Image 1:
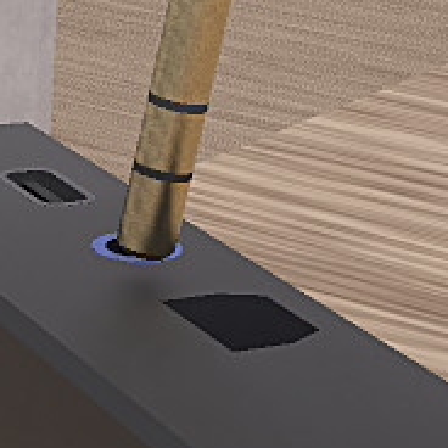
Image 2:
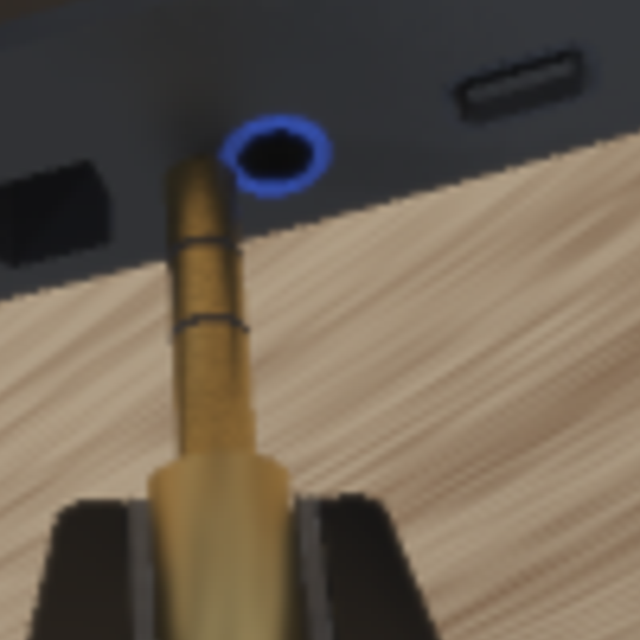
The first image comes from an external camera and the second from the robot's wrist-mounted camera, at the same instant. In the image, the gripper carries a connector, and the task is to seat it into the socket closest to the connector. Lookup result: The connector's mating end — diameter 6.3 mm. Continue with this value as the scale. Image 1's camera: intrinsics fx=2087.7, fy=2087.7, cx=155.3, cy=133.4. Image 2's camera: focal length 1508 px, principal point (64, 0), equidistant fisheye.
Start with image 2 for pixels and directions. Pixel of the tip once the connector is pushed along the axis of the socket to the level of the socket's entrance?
(197, 155)
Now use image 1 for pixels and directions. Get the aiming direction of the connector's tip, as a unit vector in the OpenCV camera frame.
[-0.21, 0.95, 0.24]
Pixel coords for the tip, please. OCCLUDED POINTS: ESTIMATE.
(144, 253)
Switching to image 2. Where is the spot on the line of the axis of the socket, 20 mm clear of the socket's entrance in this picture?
(298, 331)
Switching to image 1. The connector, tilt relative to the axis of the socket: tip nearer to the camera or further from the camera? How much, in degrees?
nearer, 2°
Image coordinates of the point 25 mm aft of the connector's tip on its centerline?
(194, 26)
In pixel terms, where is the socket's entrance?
(136, 247)
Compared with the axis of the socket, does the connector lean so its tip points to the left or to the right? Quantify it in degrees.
left, 8°
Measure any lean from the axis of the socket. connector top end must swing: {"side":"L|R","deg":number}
{"side":"L","deg":8}
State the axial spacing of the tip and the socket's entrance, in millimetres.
2 mm
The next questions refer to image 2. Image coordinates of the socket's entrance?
(275, 156)
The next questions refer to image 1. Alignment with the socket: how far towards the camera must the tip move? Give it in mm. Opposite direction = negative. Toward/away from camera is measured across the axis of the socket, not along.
-7
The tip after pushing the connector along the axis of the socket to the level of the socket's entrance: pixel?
(143, 269)
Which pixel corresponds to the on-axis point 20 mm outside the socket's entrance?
(148, 70)
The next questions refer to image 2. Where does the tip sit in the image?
(198, 169)
